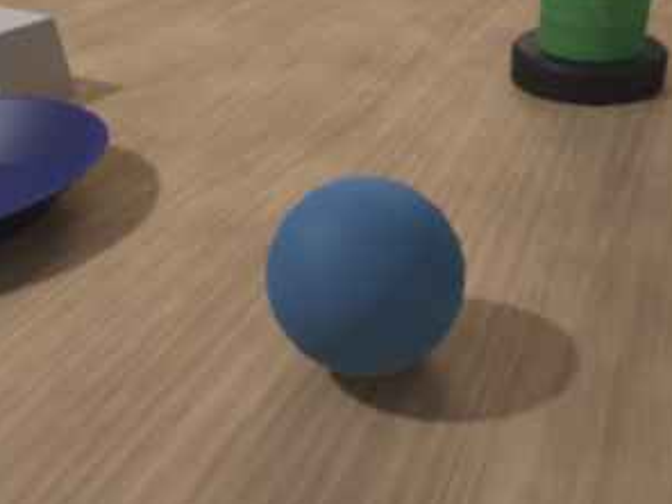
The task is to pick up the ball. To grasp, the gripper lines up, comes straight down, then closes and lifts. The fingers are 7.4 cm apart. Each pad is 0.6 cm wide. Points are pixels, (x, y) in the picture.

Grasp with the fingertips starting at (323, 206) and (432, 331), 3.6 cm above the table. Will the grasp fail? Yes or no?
No
